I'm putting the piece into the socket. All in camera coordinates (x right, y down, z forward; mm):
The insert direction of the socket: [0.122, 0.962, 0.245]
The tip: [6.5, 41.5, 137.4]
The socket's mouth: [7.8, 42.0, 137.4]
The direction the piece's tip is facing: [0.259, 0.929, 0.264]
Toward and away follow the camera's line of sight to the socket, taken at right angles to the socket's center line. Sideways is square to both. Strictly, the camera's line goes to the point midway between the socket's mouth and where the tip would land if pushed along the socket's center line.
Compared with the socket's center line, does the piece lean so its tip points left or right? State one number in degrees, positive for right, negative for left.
+8
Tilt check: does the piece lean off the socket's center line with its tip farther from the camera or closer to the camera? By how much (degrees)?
1 deg farther
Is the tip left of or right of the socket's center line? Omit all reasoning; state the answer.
Left
